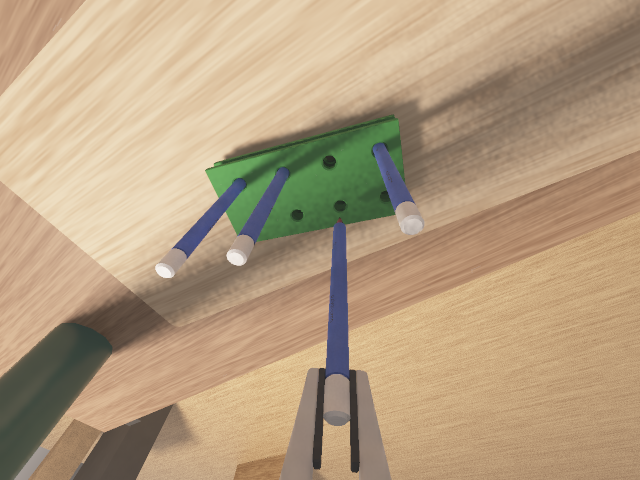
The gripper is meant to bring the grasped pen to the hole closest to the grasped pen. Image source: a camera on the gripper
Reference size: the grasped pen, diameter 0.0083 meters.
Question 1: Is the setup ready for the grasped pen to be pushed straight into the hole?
Yes. It's lined up and straight, so guide it straight in.
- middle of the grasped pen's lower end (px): (339, 217)
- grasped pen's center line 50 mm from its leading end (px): (339, 261)
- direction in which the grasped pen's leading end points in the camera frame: [0.08, -0.54, 0.84]
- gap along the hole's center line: 17.7 mm
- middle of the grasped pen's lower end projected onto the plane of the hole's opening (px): (340, 206)
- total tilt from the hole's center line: 0 degrees
